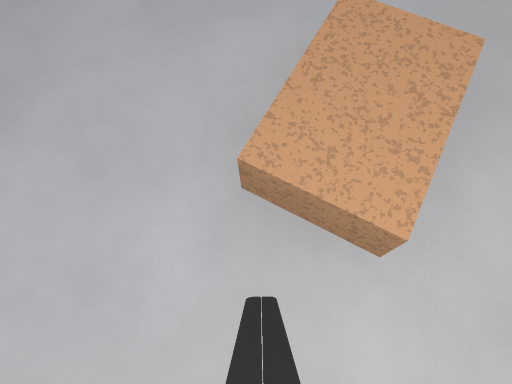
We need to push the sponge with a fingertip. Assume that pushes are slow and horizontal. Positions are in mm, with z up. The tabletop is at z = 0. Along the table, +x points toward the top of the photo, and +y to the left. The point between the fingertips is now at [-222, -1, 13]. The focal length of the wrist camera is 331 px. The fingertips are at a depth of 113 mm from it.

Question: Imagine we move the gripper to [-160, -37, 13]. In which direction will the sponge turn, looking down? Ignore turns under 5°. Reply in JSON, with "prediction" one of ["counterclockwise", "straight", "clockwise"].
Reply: {"prediction": "straight"}
